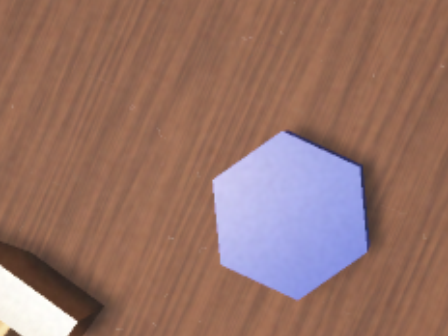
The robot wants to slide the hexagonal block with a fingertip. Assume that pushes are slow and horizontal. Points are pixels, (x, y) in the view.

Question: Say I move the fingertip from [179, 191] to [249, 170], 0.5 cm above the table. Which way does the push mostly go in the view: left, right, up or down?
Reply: right

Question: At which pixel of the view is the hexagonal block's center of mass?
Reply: [293, 213]

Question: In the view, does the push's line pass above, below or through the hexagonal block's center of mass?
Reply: Above it

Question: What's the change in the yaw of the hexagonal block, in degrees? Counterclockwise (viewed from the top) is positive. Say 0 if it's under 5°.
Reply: -15
